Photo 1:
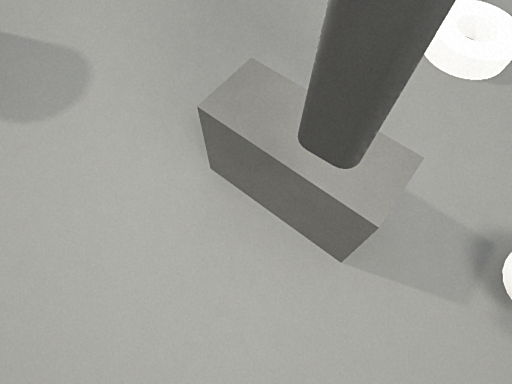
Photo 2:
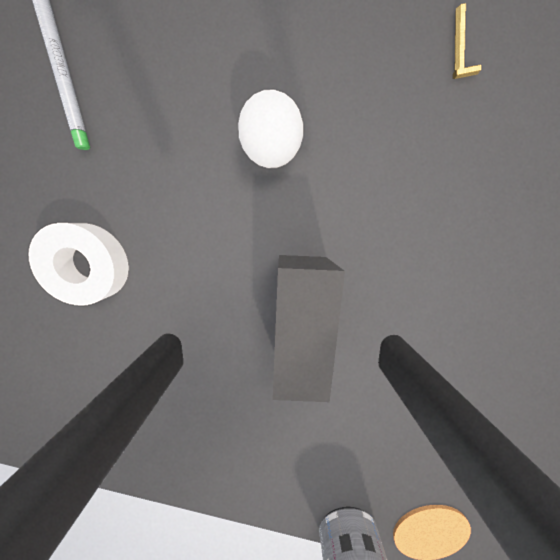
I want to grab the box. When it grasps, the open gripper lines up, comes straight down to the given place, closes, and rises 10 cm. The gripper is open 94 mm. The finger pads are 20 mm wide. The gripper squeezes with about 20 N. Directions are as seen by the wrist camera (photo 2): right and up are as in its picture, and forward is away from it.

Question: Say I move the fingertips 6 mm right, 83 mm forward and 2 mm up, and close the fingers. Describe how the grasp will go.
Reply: It's held firmly, and lifts cleanly.
